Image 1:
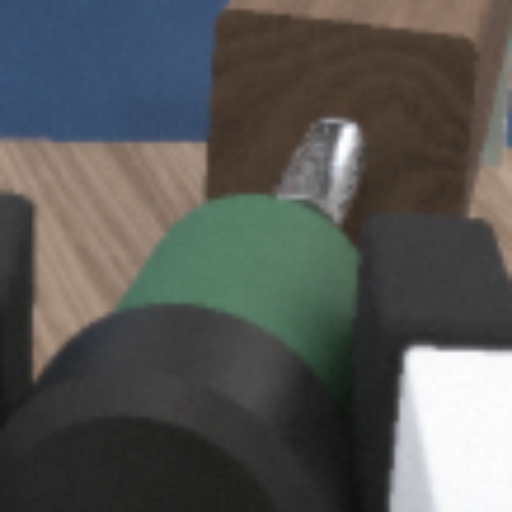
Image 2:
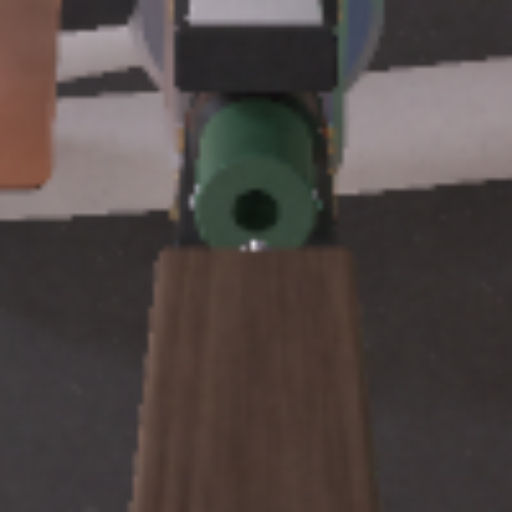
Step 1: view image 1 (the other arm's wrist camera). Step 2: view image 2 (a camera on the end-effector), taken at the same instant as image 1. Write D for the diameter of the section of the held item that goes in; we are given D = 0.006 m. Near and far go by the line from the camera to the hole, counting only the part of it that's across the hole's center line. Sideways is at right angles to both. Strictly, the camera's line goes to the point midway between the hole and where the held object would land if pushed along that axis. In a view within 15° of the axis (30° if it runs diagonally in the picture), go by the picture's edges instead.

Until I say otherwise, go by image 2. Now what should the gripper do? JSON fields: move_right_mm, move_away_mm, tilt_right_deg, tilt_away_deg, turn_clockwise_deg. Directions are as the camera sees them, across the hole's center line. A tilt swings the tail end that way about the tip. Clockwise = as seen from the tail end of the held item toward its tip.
{"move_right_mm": -0.1, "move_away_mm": -0.1, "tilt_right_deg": 0, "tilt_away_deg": 0, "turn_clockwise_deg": 0}

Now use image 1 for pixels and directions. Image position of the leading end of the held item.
(297,229)

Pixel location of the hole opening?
(260,304)

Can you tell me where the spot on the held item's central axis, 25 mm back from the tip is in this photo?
(347,123)

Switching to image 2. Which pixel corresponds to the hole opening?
(255,211)

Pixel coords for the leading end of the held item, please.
(256,260)

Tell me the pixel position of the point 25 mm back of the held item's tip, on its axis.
(256,363)

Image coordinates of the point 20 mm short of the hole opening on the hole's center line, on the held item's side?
(255,283)

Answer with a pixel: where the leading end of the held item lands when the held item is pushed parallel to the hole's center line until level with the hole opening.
(256,212)

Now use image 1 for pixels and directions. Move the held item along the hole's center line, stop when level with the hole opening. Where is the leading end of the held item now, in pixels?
(261,305)
